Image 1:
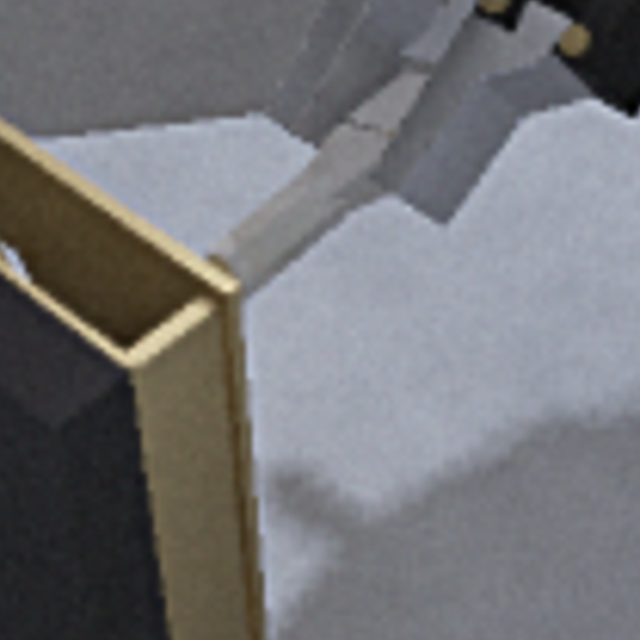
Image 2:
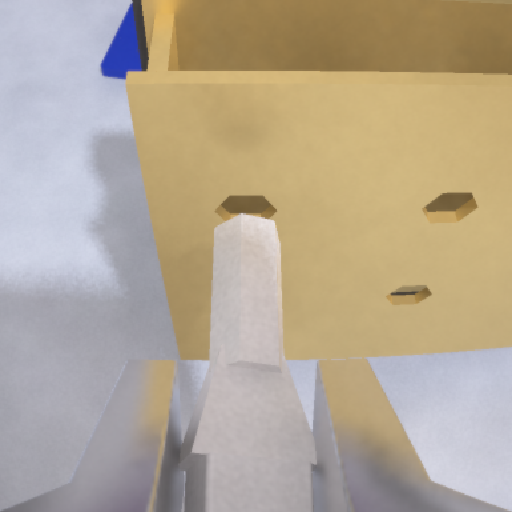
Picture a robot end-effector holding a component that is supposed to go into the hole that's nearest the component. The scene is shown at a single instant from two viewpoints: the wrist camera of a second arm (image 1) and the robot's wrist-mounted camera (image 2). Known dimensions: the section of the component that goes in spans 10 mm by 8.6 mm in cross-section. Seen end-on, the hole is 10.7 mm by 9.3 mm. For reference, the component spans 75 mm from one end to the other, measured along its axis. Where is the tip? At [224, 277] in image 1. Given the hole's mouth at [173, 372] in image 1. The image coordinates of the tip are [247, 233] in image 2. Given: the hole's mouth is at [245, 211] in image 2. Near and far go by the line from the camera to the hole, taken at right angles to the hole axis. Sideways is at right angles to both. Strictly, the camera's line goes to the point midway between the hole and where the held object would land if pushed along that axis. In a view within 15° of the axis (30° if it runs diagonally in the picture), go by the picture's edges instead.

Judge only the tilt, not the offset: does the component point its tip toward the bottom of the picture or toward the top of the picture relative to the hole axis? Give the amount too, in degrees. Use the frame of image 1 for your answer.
Down, 2°
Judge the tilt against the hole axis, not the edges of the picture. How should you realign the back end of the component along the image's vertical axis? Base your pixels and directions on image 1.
Tilt it down
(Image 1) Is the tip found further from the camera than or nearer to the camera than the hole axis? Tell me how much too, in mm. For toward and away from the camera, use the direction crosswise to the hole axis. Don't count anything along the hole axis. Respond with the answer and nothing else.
Nearer, 9 mm
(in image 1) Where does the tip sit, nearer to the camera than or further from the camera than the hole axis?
Nearer
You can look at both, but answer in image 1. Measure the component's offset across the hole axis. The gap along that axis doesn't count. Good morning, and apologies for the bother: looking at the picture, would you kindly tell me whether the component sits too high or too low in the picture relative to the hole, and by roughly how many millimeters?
Too high, by 7 mm
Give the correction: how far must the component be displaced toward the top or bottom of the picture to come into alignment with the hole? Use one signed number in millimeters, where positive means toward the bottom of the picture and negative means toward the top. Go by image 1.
+7 mm
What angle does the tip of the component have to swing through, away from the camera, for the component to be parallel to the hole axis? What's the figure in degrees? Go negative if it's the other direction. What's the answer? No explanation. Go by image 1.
-4
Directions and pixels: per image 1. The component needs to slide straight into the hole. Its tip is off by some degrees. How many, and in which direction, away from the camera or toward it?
4 degrees, away from the camera.
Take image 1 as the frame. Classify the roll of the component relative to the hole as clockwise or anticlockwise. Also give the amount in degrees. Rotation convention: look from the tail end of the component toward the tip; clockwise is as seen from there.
Clockwise, 19°
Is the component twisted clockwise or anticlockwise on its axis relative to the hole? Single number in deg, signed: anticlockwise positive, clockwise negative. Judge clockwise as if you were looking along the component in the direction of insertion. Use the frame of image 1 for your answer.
-19
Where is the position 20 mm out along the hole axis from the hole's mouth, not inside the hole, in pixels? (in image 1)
[265, 302]
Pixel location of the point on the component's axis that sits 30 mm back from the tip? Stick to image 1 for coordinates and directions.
[358, 166]
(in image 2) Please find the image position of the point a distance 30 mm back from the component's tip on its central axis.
[247, 433]
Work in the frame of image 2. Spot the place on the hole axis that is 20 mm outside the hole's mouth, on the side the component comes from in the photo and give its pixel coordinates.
[246, 319]
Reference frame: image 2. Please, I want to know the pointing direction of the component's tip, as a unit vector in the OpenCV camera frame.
[0.01, -0.70, 0.71]
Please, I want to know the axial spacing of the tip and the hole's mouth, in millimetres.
12 mm
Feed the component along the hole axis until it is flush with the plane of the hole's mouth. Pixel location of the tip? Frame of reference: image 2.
[246, 168]
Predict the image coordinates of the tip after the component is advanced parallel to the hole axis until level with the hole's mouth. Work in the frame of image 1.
[167, 319]
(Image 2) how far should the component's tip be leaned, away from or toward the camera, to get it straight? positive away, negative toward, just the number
-4°
